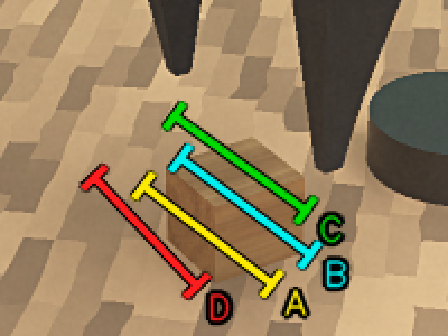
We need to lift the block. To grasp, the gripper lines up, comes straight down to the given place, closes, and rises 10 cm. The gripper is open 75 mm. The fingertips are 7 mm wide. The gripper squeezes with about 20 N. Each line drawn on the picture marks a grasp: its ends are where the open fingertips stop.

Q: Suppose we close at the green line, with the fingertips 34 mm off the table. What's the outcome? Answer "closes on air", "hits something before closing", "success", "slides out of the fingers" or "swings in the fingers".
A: closes on air
